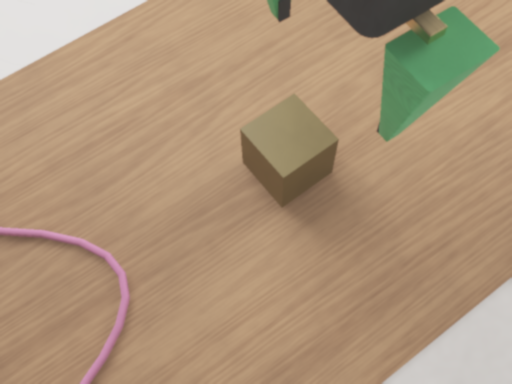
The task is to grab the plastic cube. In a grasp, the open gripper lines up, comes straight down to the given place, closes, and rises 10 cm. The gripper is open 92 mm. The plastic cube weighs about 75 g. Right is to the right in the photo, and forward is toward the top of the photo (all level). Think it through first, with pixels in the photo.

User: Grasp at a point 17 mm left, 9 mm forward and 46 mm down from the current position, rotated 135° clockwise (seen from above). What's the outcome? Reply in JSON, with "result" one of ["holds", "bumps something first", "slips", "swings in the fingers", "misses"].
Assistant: Open fingertips: (228, 94) and (369, 115)
Their height above the table: 37 mm
Way in: clear.
The fingers overlap it by 6 mm from their tips.
They meet a corner or a slope.
That's too steep for friction to hold.
Answer: {"result": "slips"}
